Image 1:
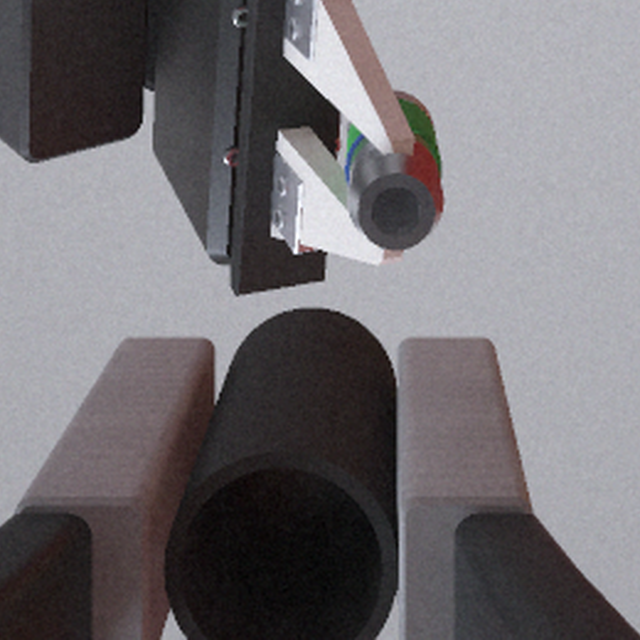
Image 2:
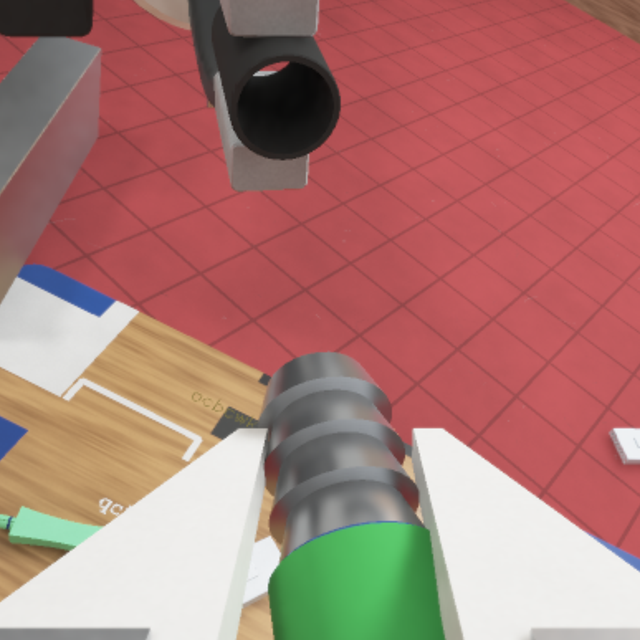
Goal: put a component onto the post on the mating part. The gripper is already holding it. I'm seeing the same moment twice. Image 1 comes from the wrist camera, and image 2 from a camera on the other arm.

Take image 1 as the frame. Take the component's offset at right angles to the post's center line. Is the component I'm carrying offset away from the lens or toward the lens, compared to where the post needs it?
It's offset away from the lens.
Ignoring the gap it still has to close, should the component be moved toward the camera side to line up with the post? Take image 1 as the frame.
Yes
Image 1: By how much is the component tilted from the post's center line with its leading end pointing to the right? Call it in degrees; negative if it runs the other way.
1
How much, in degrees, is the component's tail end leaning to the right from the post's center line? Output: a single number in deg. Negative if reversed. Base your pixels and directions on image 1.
-1
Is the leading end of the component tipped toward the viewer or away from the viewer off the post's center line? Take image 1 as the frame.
Away
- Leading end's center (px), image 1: [311, 392]
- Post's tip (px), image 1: [396, 212]
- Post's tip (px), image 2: [317, 388]
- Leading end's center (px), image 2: [286, 110]
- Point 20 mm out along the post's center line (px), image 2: [295, 294]
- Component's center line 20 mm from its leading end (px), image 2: [269, 65]
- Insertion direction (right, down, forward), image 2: [0.19, 0.68, -0.71]
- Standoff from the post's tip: 59 mm
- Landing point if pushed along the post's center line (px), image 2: [349, 322]
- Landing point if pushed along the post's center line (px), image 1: [330, 231]
